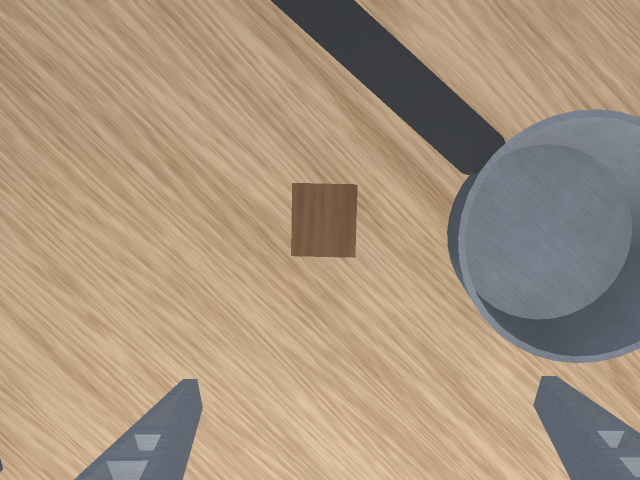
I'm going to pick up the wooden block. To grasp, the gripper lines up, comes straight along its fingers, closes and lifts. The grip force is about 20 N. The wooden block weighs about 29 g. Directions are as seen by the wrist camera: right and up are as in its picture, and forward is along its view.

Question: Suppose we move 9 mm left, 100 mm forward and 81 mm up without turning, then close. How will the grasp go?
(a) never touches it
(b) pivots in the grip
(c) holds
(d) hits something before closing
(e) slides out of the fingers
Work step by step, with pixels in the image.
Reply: Open fingertips: [241, 152] and [408, 150]
Their height above the table: 36 mm
Way in: clear.
Between the pads: nothing. They close 7 mm to the side of it.
Answer: a
